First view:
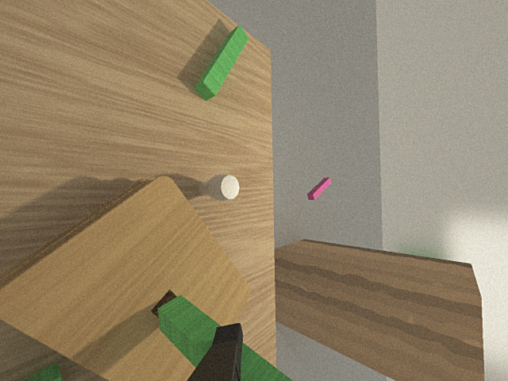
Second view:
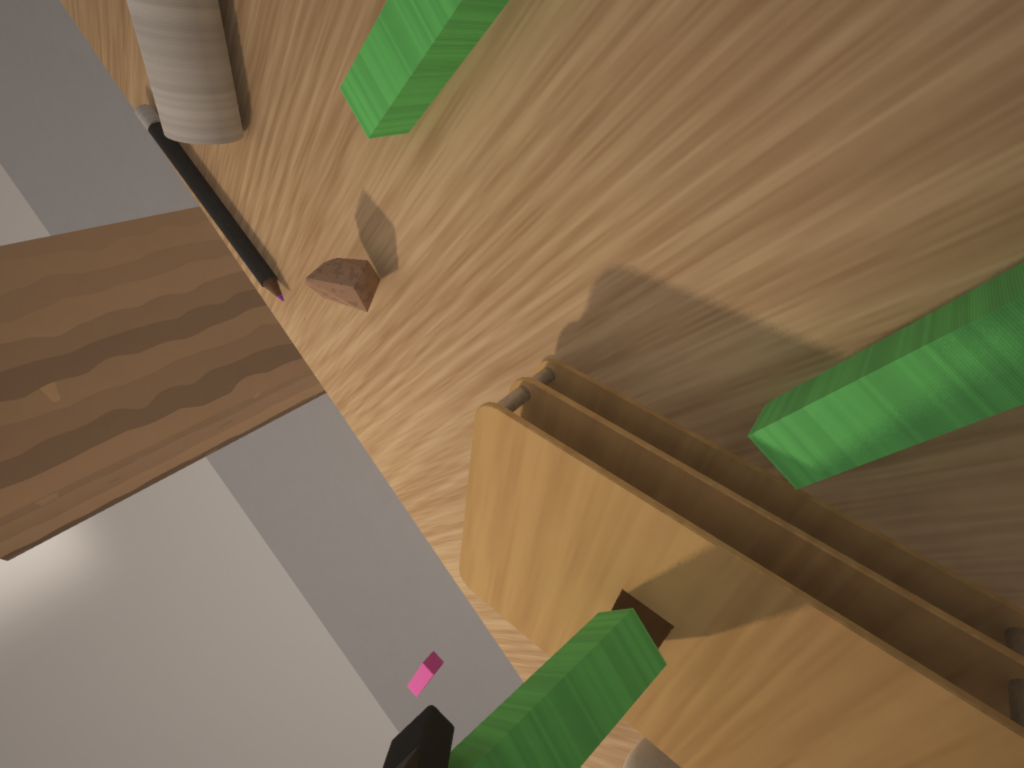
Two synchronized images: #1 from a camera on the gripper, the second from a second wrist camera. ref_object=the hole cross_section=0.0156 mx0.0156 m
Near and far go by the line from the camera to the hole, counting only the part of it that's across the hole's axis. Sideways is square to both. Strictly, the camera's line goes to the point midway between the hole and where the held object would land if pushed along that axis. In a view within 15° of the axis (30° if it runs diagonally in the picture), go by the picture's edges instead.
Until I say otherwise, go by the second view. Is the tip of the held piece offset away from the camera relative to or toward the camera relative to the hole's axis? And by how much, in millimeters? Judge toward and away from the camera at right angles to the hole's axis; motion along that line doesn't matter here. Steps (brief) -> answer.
The second view: tip at (631, 636), hole at (639, 621)
The first view: tip at (170, 311), hole at (167, 306)
Let g be the gap along the axis, d the offset away from the second view's camera, and s the offset to the right in the second view
s ≈ 0.2 mm
In the second view it looks 4.6 mm out along the axis: 0.85 g + 0.53 d = 4.6
In the first view it looks 1.3 mm across the axis (down is positive): -1.0 d - 0.05 s = 1.3
Solving: g = 6.2 mm, d = -1.3 mm
Final answer: 1.3 mm toward

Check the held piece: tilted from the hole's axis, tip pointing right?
Yes

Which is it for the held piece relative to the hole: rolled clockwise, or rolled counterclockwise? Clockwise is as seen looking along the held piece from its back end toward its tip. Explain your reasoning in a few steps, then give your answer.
Across its tip, its midline runs from (615, 610) to (647, 663)
Matched to the hole, that would run from (609, 614) to (654, 660)
So it's rolled about 28° clockwise
Final answer: Clockwise
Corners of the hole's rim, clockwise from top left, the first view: (169, 289), (183, 302), (165, 324), (150, 311)
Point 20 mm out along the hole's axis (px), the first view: (183, 318)
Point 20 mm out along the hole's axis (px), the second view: (604, 681)
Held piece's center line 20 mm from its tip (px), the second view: (581, 688)
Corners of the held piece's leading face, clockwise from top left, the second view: (598, 612), (633, 608), (667, 664), (629, 663)
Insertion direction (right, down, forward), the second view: [0.61, -0.44, 0.66]
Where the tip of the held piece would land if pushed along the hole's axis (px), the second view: (641, 619)
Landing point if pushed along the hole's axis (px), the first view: (166, 308)
